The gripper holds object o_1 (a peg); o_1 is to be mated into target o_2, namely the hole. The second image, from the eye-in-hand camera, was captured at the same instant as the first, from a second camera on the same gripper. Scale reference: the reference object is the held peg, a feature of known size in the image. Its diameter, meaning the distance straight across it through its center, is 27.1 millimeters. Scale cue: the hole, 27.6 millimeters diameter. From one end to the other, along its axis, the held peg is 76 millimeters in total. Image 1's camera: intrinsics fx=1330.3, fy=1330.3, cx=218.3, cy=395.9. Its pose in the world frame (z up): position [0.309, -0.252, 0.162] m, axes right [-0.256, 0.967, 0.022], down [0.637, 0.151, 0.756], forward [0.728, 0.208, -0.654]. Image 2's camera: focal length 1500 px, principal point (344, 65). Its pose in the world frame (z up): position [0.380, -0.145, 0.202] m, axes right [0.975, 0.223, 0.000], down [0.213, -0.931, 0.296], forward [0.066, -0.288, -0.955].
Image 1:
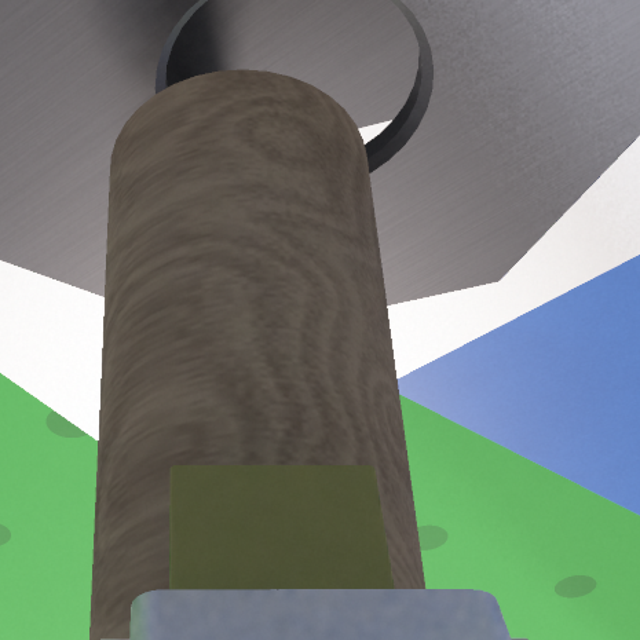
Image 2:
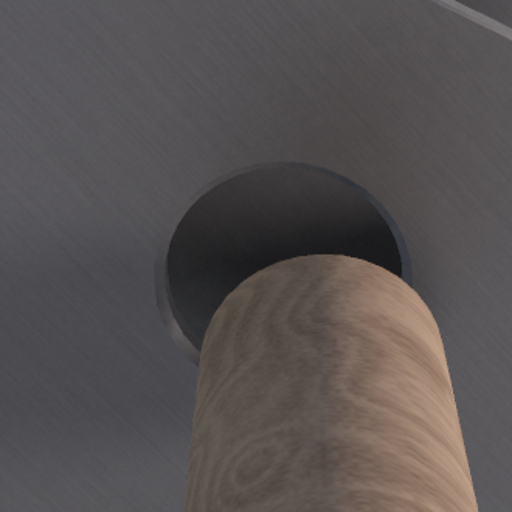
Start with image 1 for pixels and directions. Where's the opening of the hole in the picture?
(294, 89)
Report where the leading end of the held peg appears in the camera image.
(238, 174)
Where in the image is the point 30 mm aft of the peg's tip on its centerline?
(248, 396)
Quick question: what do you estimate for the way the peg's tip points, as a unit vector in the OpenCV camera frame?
[-0.02, -0.78, 0.62]
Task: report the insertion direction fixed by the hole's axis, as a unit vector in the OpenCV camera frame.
[-0.02, -0.76, 0.65]
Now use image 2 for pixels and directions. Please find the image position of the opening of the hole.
(283, 282)
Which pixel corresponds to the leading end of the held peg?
(322, 366)
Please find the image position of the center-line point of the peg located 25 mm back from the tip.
(328, 494)
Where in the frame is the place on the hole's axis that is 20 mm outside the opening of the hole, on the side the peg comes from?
(275, 367)
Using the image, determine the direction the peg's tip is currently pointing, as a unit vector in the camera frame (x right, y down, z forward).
[-0.04, -0.30, 0.95]
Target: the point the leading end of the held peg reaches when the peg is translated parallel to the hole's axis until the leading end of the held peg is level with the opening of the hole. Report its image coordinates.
(323, 329)
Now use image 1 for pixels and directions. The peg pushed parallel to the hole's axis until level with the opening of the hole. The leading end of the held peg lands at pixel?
(236, 123)
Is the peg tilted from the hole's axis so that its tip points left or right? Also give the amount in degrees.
0°
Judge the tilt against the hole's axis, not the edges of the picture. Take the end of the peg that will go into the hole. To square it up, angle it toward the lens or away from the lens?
Away from the lens
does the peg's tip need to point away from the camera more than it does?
yes
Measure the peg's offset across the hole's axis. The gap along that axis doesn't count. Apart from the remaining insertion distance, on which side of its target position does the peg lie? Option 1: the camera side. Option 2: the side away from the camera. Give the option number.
2
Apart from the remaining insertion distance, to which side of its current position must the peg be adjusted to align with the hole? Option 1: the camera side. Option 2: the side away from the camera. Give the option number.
1
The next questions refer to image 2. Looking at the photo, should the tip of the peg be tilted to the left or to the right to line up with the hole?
To the right.
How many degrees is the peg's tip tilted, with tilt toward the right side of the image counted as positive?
-2°
